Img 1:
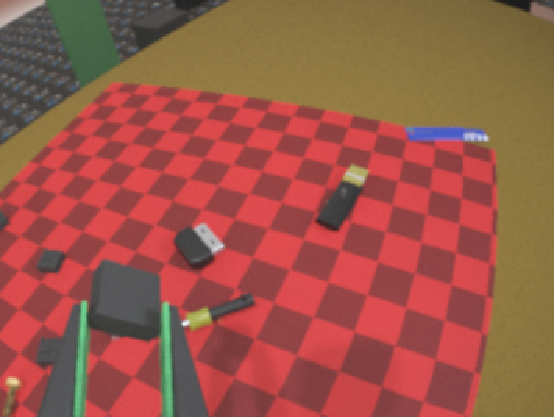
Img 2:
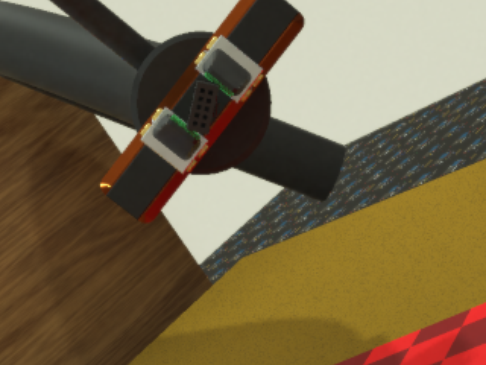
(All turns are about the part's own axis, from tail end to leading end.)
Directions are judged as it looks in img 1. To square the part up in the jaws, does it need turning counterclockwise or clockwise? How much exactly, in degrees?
counterclockwise, 25°
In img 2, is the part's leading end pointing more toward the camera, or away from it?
toward
